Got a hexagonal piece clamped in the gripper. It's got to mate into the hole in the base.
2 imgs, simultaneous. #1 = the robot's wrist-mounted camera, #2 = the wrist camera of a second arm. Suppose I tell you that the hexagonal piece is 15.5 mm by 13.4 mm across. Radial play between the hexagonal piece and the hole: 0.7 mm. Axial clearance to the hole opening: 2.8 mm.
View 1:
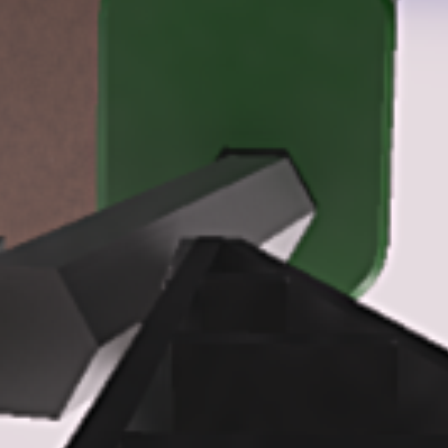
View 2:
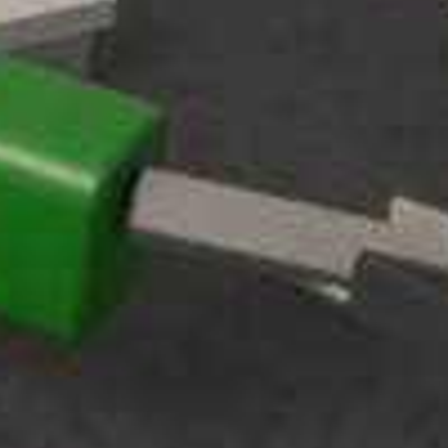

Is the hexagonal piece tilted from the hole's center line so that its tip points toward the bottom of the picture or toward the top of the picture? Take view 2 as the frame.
down
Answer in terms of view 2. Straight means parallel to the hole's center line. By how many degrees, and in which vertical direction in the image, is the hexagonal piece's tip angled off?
8° down
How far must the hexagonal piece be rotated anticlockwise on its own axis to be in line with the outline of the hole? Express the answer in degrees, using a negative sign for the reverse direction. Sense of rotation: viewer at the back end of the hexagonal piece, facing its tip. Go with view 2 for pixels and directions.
-1
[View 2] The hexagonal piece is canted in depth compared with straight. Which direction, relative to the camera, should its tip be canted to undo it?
Away from the camera
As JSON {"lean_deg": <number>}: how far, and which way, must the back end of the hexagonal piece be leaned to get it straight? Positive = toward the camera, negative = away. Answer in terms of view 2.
{"lean_deg": 11}
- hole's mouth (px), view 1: [253, 203]
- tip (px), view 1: [258, 207]
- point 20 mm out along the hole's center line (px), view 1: [242, 232]
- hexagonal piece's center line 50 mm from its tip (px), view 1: [112, 288]
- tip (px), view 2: [137, 204]
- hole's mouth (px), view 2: [127, 198]
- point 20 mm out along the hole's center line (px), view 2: [215, 231]
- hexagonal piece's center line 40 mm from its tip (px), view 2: [327, 247]
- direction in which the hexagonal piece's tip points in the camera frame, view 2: [-0.95, -0.23, 0.20]
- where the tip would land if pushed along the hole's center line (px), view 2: [125, 200]
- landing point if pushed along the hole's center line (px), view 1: [259, 204]
